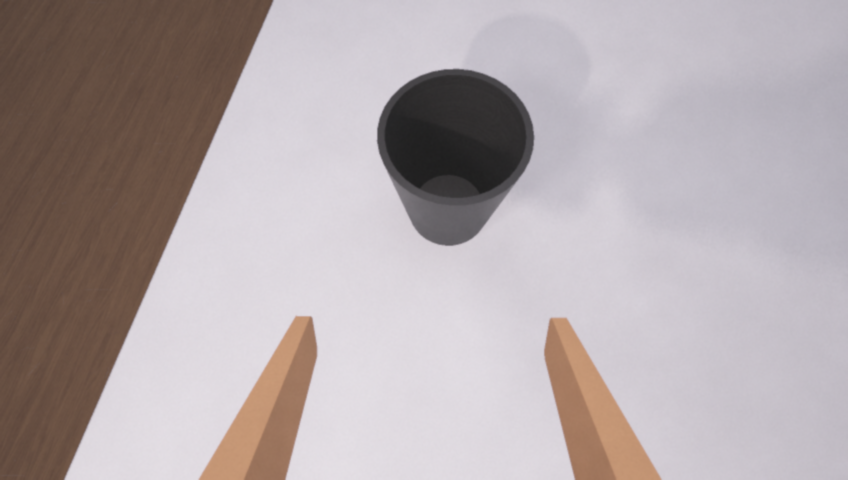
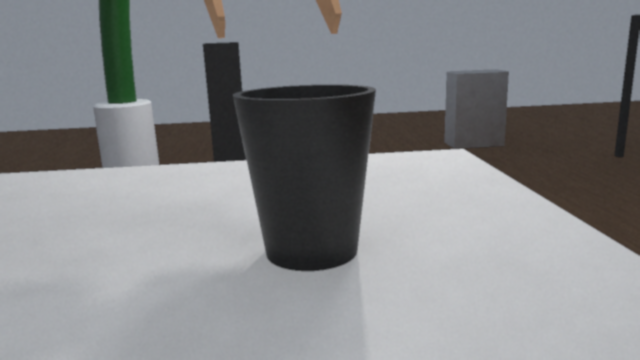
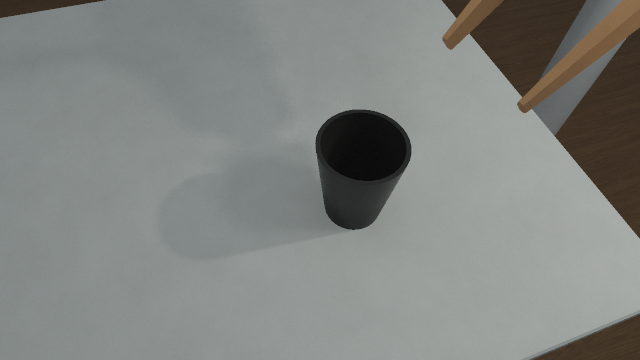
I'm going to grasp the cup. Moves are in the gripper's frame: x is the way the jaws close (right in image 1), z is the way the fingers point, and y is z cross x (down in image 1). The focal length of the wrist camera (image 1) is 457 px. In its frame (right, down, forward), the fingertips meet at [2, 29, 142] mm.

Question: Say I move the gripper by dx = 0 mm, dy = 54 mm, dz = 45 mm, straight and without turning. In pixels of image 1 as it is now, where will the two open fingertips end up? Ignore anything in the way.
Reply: [351, 353] and [509, 354]

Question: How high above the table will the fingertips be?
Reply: 47 mm

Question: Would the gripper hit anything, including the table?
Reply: No

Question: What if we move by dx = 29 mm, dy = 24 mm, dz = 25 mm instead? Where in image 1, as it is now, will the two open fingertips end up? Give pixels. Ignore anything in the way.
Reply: [411, 335] and [599, 337]

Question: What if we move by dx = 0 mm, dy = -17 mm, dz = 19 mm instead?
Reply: [320, 253] and [540, 254]
